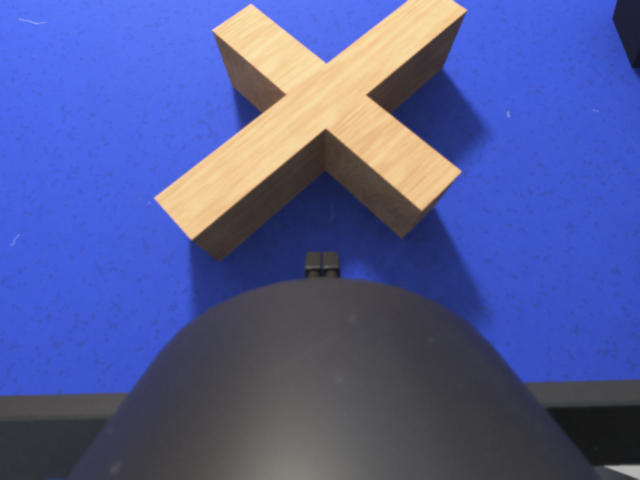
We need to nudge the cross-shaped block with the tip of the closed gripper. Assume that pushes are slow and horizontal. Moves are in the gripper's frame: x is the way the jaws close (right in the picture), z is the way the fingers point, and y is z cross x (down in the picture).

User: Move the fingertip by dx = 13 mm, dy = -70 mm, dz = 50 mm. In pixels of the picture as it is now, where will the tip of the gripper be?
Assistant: (344, 97)

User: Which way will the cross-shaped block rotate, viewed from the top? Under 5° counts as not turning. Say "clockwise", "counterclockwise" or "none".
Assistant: counterclockwise
